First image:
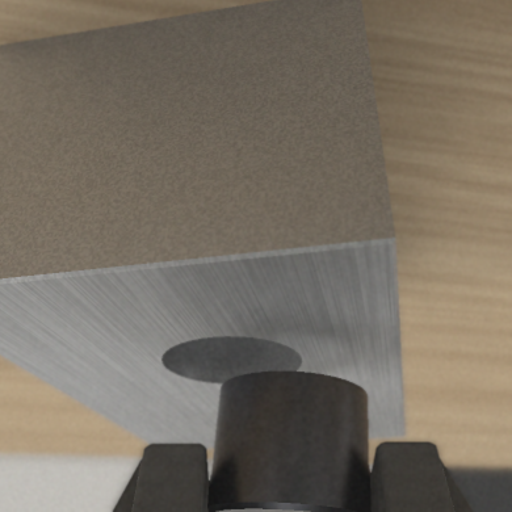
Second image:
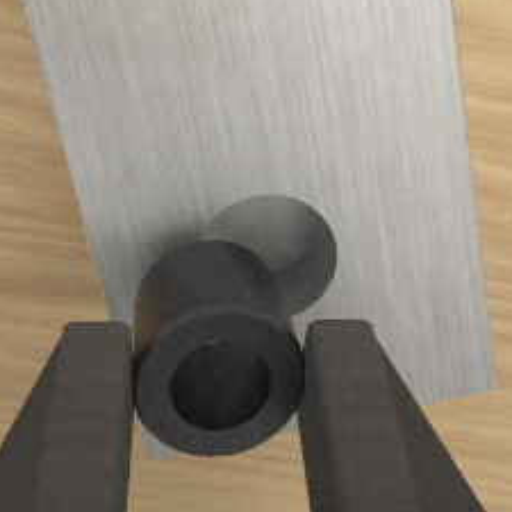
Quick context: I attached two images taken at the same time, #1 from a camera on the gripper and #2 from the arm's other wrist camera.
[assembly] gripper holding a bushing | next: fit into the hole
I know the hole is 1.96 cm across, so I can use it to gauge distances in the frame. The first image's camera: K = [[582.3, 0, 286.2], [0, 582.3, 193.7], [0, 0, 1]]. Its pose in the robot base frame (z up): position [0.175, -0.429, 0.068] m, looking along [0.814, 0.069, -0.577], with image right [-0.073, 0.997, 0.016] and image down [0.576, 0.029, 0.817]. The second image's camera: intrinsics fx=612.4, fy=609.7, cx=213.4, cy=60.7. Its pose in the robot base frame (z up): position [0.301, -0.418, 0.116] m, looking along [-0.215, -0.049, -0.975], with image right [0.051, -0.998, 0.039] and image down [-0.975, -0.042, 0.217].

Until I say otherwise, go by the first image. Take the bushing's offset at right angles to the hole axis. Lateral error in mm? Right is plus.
8 mm
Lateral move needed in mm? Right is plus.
-8 mm
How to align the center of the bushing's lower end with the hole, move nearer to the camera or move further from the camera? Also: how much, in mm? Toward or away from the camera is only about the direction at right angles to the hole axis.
further, 4 mm
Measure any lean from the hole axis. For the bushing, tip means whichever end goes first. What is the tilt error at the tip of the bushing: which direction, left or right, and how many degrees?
Right, 4°
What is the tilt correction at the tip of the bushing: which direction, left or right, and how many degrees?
Left, 4°
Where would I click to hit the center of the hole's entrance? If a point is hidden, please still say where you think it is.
(232, 362)
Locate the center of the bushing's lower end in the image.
(293, 394)
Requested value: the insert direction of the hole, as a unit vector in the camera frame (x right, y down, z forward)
[-0.02, -0.82, 0.58]
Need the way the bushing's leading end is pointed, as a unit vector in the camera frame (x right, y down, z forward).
[0.05, -0.82, 0.57]
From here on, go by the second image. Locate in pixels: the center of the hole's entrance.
(267, 259)
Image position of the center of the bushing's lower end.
(208, 307)
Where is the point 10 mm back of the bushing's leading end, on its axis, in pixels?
(216, 359)
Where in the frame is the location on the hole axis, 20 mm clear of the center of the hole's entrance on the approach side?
(290, 359)
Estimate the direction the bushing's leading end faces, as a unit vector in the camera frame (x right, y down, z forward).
[-0.11, -0.21, 0.97]
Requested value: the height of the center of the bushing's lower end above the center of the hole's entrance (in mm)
6 mm
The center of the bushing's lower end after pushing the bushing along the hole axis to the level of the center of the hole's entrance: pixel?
(206, 282)
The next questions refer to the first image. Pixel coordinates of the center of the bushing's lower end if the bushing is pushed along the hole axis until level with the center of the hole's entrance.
(292, 353)
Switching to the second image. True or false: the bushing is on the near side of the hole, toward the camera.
False
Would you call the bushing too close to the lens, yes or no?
No
